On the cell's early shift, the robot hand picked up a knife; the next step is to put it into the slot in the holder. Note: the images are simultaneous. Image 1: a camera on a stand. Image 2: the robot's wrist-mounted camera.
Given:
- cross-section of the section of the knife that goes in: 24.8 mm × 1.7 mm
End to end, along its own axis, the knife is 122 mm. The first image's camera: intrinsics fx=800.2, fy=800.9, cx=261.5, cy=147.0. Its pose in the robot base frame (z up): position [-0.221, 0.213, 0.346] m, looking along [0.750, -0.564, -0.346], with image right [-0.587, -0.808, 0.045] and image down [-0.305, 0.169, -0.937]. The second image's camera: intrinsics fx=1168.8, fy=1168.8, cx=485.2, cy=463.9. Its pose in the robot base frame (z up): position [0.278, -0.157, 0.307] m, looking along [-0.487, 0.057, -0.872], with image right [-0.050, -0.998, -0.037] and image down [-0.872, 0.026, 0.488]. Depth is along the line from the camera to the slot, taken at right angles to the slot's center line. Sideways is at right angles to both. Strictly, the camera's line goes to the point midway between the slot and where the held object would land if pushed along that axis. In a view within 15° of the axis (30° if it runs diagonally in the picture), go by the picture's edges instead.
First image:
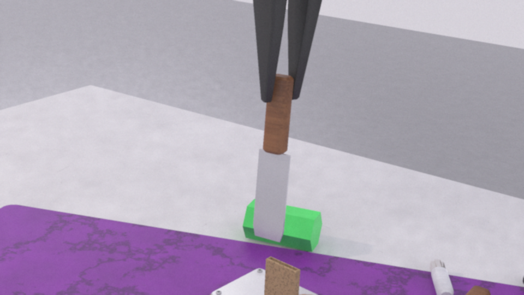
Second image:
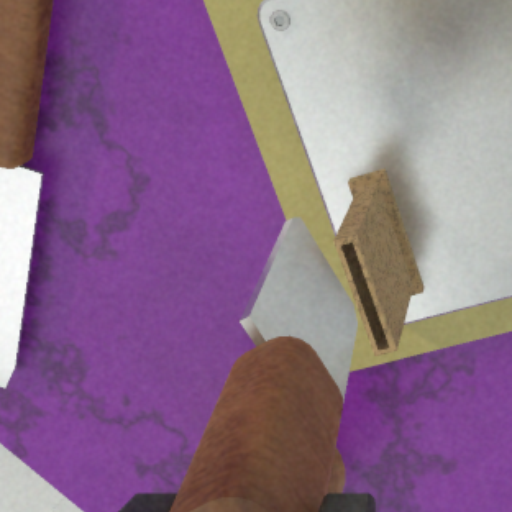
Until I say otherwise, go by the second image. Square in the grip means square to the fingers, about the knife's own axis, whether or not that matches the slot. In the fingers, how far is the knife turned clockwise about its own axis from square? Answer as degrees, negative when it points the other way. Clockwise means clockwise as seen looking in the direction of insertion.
-28

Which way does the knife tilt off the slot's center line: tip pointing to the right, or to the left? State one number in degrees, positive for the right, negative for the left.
-3

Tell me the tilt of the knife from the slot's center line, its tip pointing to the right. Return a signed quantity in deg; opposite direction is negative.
-3

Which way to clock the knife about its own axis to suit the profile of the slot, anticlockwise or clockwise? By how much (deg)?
Clockwise, 12°

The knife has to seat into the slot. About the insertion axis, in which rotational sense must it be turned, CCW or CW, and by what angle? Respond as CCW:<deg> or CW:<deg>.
CW:12

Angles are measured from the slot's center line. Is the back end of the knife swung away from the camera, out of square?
No

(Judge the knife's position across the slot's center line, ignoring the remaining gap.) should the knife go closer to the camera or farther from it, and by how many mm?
farther from the camera, 10 mm

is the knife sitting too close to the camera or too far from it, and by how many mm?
too close to the camera, 10 mm

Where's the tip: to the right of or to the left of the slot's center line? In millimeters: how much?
Left, 11 mm
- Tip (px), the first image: [267, 238]
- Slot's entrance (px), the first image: [283, 263]
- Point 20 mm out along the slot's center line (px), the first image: [284, 239]
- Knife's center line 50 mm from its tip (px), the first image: [272, 174]
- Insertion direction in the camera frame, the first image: [-0.05, 0.94, 0.35]
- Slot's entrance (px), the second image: [365, 297]
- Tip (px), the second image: [325, 262]
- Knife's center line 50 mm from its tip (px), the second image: [299, 348]
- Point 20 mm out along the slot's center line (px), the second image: [353, 332]
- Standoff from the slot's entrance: 16 mm
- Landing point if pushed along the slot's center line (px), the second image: [337, 238]
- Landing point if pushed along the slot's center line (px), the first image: [266, 257]

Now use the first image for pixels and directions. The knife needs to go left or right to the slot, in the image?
Right
